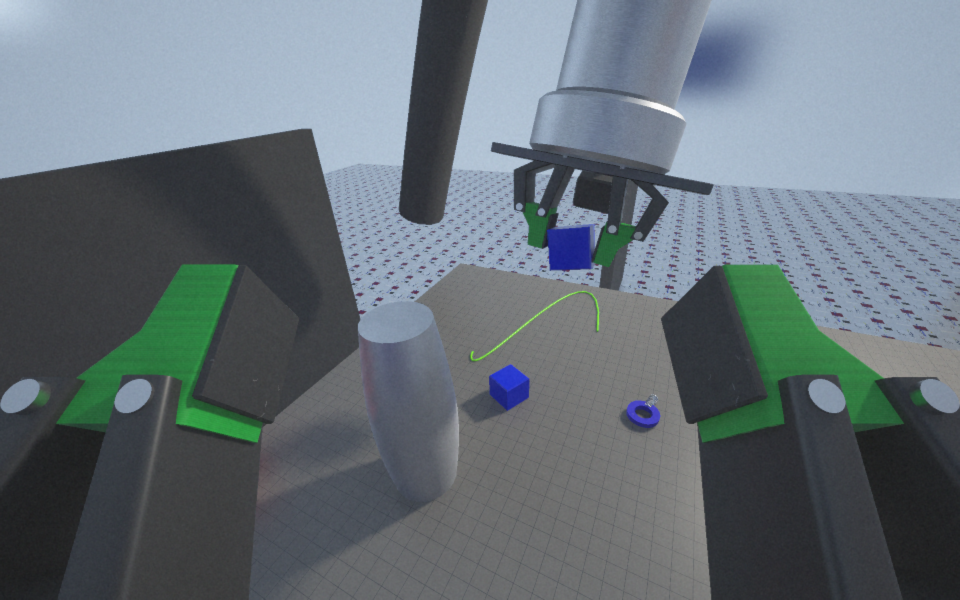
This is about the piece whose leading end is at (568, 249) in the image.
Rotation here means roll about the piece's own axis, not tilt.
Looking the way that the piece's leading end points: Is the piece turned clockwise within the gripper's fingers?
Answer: Yes
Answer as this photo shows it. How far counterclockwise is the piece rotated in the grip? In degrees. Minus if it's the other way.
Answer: 18
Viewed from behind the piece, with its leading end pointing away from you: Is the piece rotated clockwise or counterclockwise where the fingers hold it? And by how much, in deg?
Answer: Clockwise, 18 deg
